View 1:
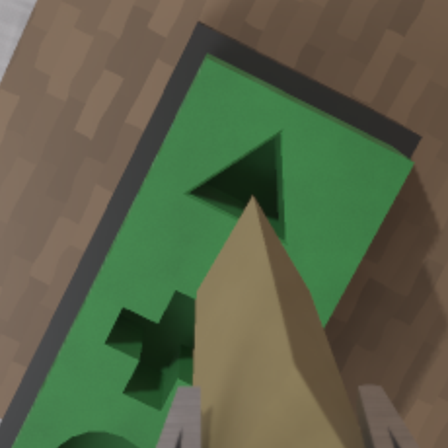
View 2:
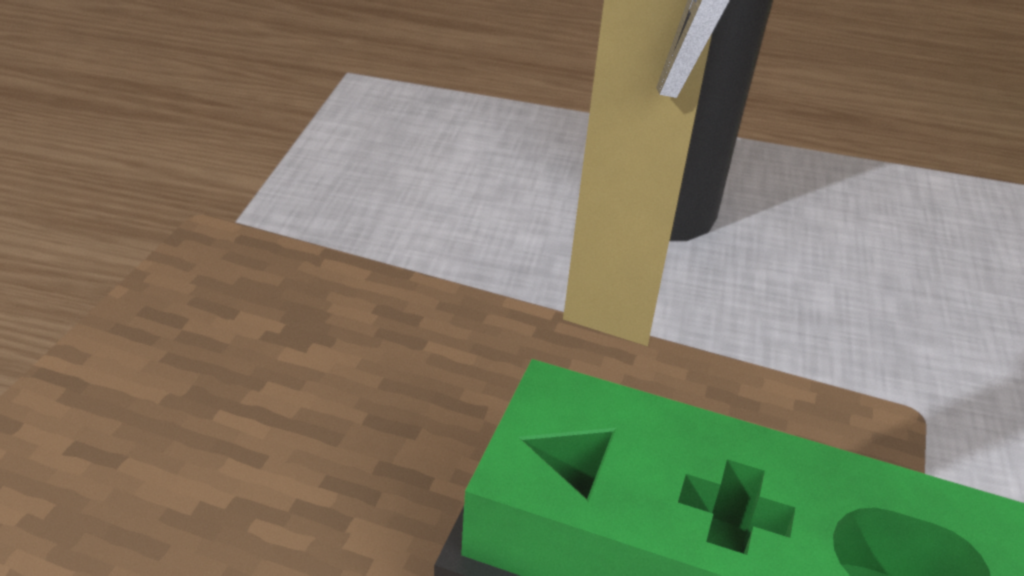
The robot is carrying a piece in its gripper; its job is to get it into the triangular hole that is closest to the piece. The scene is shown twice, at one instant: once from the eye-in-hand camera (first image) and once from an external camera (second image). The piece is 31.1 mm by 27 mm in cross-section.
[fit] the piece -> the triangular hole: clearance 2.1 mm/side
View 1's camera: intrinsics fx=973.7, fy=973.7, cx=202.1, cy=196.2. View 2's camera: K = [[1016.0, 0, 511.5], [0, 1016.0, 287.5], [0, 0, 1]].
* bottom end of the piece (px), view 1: [253, 260]
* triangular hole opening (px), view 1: [251, 190]
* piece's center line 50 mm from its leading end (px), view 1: [263, 317]
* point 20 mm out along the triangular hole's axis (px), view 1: [254, 201]
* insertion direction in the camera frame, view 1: [0.01, -0.19, 0.98]
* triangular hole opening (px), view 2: [574, 454]
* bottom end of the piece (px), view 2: [612, 317]
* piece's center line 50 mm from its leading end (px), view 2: [632, 200]
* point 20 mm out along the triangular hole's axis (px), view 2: [579, 420]
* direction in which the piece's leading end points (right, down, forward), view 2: [-0.07, 0.77, 0.64]
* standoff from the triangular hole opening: 76 mm
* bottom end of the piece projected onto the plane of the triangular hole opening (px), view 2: [588, 459]
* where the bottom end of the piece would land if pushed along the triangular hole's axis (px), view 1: [243, 204]
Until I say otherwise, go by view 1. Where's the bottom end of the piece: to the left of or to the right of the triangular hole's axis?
left
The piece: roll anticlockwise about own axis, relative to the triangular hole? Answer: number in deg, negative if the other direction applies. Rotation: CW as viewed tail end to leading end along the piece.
+27
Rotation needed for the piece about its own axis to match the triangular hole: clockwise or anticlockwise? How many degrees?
clockwise, 27°
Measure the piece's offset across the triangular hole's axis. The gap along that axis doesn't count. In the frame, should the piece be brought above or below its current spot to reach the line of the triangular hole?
Above
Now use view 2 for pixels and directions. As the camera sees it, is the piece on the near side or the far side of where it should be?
the near side
